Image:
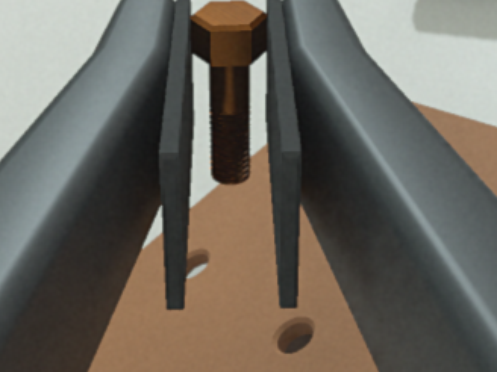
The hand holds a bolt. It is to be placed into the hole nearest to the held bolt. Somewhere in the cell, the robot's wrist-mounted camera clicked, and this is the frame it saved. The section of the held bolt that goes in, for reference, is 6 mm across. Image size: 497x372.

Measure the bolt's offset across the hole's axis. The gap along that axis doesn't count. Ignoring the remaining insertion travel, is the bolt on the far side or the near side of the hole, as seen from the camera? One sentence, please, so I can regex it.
It is on the near side.
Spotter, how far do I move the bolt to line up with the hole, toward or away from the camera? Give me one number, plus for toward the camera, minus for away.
-2.0 mm
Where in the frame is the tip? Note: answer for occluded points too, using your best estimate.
(230, 175)
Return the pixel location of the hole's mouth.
(293, 335)
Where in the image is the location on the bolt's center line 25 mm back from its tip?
(228, 18)
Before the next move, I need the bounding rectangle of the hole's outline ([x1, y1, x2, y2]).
[275, 319, 311, 351]
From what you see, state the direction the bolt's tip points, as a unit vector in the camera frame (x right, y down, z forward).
[0.00, 0.90, 0.43]
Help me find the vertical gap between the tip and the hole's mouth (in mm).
32.2 mm
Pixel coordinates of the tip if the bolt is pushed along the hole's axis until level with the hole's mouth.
(322, 326)
